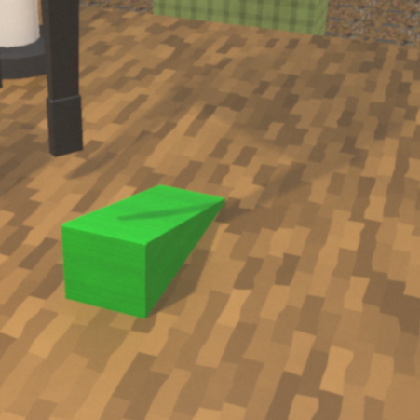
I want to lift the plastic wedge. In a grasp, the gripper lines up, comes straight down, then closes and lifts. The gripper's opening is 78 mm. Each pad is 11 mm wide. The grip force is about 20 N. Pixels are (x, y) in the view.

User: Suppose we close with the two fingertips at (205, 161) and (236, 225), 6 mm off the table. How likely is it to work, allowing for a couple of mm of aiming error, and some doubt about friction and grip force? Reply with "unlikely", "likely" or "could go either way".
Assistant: unlikely
